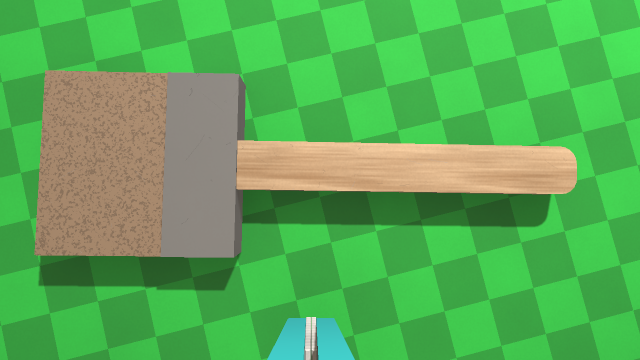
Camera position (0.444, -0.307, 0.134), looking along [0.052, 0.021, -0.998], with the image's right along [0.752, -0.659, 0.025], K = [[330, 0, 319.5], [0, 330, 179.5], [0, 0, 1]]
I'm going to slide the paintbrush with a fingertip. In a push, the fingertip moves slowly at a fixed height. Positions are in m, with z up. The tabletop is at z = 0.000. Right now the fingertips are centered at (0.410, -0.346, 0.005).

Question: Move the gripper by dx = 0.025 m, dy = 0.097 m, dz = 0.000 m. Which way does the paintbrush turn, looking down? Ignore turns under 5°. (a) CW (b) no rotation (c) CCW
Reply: b

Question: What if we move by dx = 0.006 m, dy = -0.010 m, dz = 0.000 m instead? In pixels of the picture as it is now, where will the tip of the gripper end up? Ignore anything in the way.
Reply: (341, 341)

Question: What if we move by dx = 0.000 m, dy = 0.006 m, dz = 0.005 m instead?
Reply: (300, 323)

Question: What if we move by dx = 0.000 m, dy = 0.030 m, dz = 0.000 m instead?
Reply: (259, 272)
